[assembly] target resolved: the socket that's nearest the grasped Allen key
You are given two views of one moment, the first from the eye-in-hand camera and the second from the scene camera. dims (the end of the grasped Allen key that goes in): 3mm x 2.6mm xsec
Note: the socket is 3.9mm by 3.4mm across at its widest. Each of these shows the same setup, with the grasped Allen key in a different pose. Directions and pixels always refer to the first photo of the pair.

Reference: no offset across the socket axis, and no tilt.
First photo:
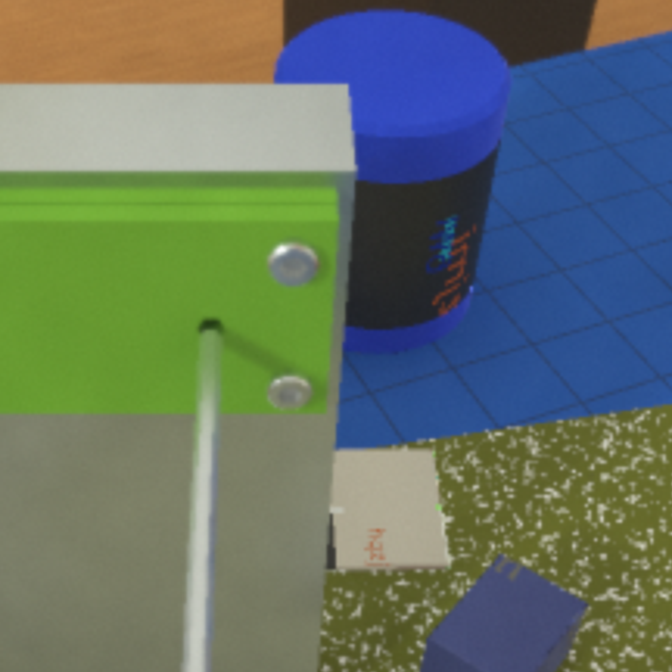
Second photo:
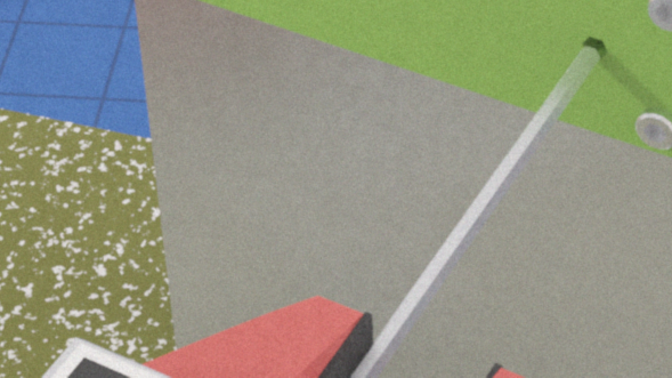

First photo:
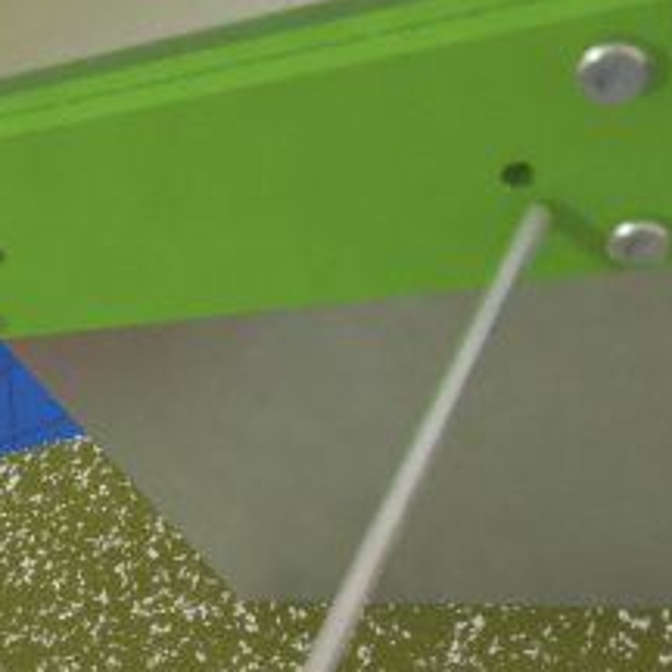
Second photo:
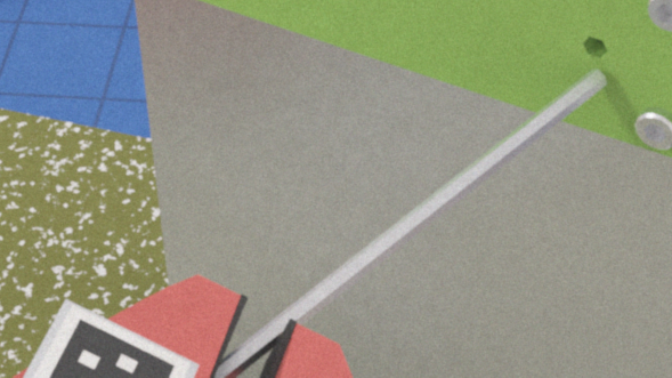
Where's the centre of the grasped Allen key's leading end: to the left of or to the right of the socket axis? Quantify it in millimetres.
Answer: 2.5 mm right

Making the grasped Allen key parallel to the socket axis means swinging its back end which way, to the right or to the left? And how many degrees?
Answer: 16.9° right
